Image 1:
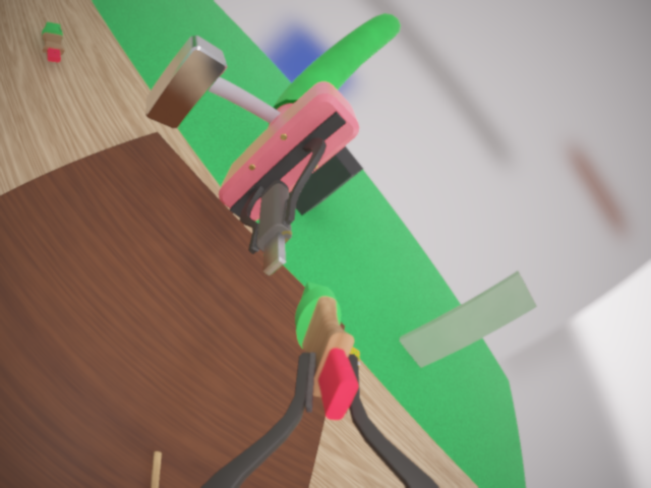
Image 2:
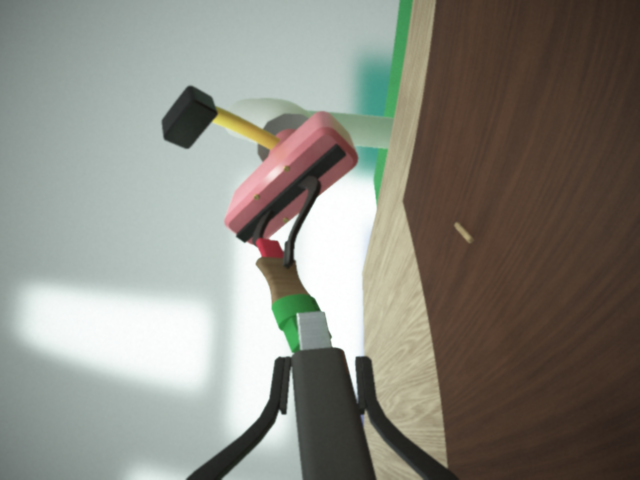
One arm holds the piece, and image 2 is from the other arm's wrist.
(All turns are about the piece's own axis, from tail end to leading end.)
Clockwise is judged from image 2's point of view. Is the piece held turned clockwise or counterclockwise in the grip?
counterclockwise
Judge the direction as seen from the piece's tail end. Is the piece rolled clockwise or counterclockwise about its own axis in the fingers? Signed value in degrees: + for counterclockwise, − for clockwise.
-18.1
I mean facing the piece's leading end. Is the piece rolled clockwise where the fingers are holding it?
no
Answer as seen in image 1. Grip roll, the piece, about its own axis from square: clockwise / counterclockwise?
clockwise
